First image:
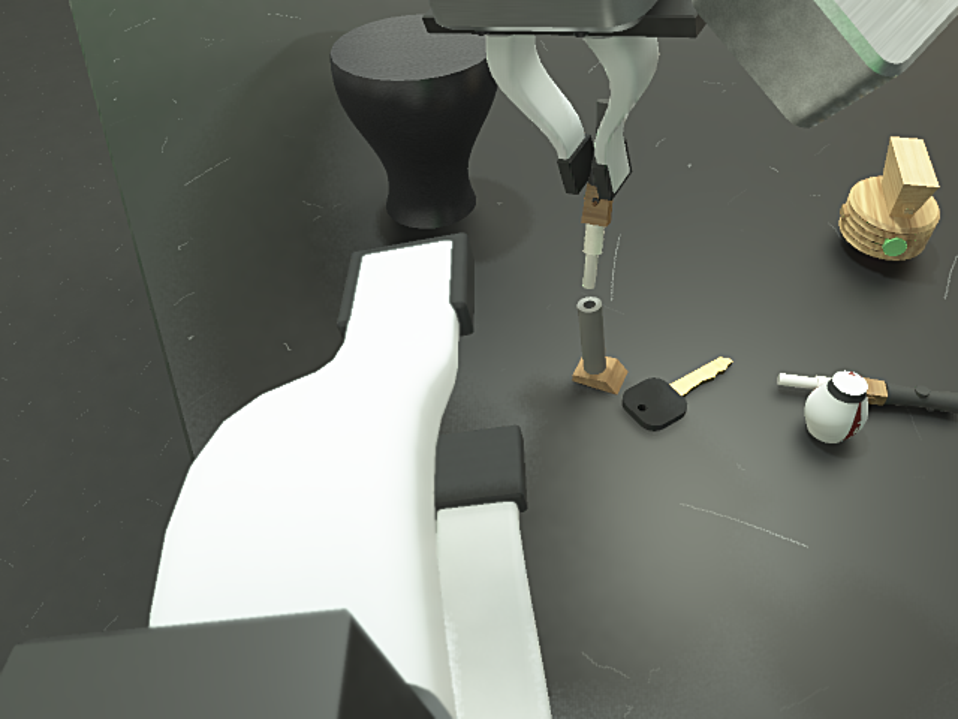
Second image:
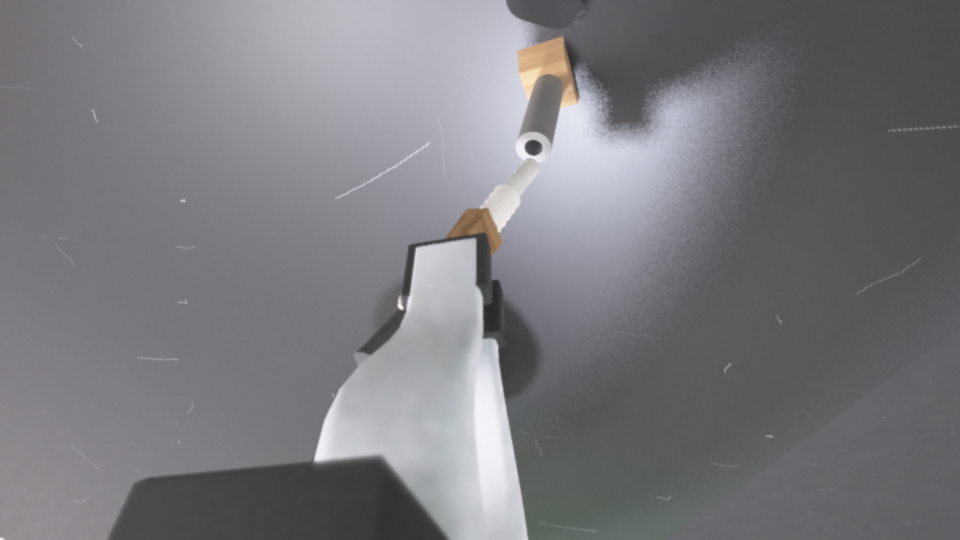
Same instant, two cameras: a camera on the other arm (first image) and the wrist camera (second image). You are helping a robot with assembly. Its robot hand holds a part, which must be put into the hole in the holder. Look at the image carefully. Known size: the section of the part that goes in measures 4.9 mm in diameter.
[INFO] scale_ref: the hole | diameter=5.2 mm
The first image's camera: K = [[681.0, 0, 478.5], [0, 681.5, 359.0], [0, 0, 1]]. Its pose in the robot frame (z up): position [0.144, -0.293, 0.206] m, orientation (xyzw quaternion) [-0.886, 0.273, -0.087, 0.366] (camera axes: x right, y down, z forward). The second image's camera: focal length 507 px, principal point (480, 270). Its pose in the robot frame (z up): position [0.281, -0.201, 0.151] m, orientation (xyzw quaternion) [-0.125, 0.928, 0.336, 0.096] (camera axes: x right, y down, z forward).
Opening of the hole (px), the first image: (589, 304)
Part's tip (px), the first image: (588, 286)
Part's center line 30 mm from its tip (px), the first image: (597, 213)
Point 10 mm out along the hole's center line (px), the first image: (587, 284)
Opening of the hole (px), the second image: (533, 147)
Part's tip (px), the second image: (531, 165)
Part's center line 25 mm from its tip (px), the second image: (488, 221)
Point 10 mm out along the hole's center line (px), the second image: (528, 168)
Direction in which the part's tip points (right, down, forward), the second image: [0.47, -0.65, 0.59]
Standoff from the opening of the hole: 10 mm
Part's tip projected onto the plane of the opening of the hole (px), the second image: (536, 144)
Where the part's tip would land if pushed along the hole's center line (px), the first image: (590, 306)

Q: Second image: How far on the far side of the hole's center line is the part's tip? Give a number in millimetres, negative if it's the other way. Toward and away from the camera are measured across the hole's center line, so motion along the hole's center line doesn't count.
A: -1

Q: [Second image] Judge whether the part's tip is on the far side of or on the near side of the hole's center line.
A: Near side

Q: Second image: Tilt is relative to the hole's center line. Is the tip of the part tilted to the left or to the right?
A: The tip is tilted to the right.

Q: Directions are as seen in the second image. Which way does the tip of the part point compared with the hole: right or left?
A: Right

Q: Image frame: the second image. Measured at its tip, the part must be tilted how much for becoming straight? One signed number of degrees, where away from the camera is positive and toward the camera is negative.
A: +3°

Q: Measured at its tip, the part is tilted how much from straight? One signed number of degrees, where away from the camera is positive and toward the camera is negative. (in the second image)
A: -3°

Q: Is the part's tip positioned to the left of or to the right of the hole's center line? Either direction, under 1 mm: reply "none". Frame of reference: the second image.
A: none

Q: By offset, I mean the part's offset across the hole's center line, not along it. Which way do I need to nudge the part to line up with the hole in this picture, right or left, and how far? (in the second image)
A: Left, 1 mm

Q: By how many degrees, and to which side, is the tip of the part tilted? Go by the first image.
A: 10° to the left

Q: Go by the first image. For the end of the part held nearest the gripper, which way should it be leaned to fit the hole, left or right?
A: left
